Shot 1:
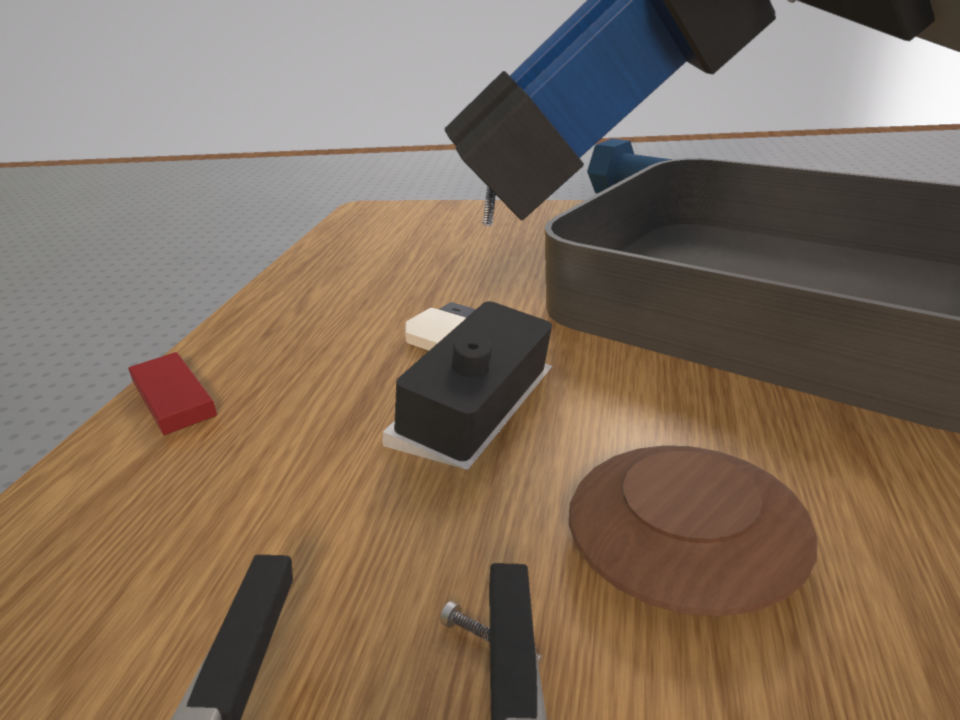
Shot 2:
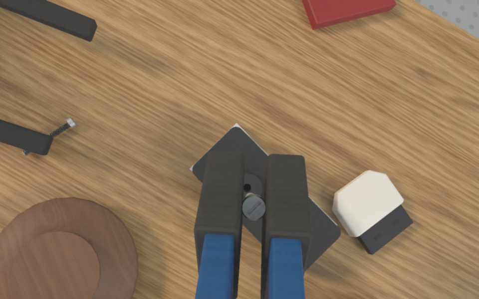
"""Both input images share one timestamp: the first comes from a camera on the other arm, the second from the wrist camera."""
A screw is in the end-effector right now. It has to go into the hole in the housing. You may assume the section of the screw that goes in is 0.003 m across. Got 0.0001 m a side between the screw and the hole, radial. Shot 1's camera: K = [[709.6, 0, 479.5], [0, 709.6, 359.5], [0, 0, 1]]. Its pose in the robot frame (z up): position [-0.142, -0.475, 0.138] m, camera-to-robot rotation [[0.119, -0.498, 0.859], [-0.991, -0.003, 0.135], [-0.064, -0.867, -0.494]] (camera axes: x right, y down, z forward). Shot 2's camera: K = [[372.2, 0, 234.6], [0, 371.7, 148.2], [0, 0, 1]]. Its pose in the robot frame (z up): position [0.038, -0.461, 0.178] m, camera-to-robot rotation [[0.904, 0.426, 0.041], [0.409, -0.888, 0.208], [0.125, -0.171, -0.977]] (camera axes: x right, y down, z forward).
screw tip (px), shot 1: (487, 224)
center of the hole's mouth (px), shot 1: (472, 346)
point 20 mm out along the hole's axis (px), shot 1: (479, 291)
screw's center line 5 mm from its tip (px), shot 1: (489, 207)
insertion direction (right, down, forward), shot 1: [-0.10, 0.82, 0.57]
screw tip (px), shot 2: (250, 197)
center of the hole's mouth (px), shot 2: (247, 187)
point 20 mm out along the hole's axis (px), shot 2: (248, 191)
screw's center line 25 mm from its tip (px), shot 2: (253, 207)
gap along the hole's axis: 42.2 mm
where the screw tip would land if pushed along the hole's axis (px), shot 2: (247, 188)
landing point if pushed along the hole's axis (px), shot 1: (473, 346)
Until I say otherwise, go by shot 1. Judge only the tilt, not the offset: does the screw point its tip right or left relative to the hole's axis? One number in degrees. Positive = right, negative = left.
0
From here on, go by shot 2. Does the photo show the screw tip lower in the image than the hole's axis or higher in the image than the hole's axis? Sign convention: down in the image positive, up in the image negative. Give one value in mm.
+0.1
